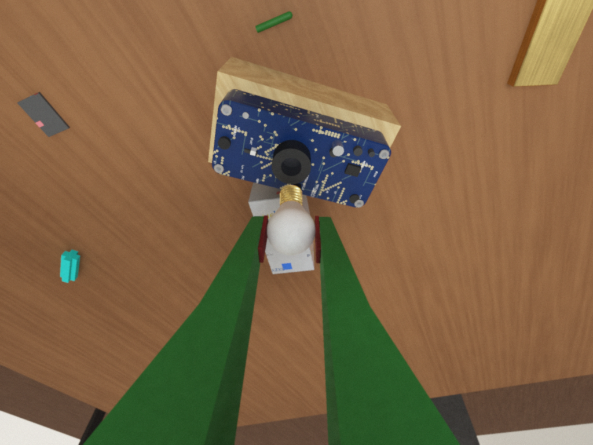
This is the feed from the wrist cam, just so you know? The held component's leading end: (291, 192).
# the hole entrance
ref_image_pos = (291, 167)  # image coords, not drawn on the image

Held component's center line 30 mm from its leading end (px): (291, 237)
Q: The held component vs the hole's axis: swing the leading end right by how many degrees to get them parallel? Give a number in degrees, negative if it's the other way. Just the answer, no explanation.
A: +2.8
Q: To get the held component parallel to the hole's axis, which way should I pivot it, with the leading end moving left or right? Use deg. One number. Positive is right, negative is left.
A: +2.8
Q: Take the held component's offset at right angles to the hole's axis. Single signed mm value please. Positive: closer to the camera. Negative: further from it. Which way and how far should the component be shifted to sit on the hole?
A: -3.2
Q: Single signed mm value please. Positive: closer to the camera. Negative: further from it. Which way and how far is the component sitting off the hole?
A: 3.2
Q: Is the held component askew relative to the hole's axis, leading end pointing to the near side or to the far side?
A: Near side
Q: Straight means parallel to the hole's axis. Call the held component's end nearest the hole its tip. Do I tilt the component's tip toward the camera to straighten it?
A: No.
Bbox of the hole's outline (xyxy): [281, 157, 301, 176]
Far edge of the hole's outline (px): (290, 176)
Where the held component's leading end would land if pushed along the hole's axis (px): (293, 162)
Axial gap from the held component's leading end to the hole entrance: 33.8 mm
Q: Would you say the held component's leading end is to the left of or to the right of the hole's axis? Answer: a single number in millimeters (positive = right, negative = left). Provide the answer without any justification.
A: +0.9
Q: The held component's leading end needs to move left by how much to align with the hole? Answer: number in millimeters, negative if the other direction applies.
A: +0.9
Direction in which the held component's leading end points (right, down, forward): [-0.01, -0.77, 0.64]
